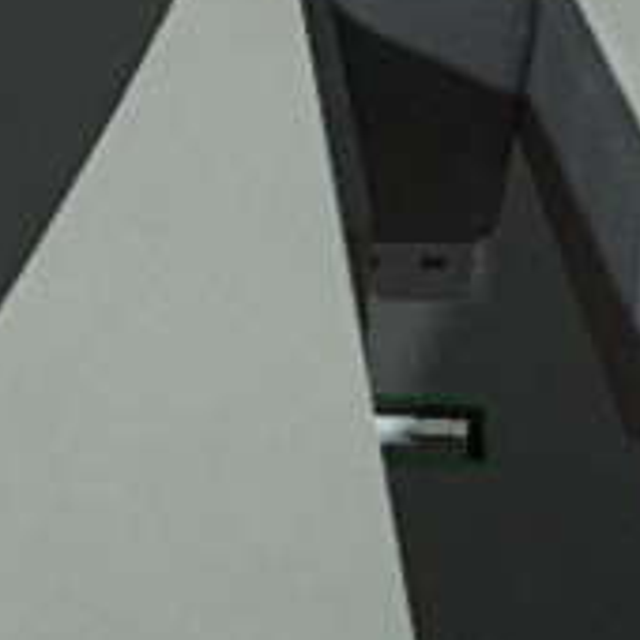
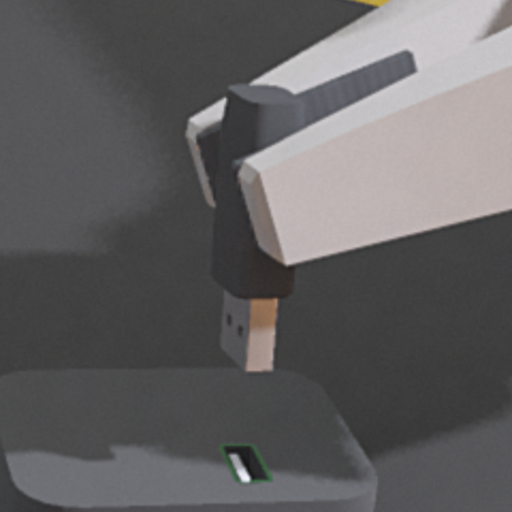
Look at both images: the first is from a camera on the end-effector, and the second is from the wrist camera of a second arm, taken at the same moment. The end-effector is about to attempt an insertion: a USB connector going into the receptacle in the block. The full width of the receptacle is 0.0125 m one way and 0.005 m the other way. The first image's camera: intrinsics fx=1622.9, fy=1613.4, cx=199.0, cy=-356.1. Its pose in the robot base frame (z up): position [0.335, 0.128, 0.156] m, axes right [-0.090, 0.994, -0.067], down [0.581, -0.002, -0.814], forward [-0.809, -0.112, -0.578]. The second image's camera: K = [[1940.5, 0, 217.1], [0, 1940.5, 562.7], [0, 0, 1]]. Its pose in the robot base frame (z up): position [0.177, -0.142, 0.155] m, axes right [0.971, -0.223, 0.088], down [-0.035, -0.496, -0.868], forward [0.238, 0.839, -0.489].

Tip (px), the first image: [391, 279]
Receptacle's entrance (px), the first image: [412, 430]
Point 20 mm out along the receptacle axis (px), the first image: [415, 300]
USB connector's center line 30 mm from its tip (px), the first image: [422, 37]
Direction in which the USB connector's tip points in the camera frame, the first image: [-0.01, 0.81, 0.58]
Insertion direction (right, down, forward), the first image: [0.07, 0.81, 0.58]
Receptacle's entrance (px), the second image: [245, 463]
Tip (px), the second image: [245, 359]
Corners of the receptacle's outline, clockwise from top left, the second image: [221, 446], [251, 445], [269, 480], [239, 481]
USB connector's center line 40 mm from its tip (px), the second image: [265, 104]
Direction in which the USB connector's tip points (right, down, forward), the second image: [-0.07, 0.90, 0.43]
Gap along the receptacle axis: 19.3 mm
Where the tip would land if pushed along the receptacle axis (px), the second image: [234, 468]
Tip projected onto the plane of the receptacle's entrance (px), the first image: [391, 404]
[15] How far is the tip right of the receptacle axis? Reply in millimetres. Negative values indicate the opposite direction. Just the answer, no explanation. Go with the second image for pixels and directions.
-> -1.7
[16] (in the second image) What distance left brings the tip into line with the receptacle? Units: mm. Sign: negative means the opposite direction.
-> -1.7
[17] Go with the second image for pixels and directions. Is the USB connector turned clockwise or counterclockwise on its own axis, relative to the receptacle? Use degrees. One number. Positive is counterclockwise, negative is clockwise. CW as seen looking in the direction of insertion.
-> +6
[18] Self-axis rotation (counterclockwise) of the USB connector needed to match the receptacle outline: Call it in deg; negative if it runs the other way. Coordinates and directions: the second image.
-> -6
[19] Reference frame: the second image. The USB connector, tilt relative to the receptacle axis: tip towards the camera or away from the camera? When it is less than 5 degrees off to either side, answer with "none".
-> none
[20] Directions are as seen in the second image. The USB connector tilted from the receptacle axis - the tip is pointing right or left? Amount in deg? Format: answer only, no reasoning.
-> Right, 1 degree
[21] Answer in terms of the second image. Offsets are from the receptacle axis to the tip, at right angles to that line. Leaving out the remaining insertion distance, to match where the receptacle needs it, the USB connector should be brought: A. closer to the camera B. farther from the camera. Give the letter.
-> B
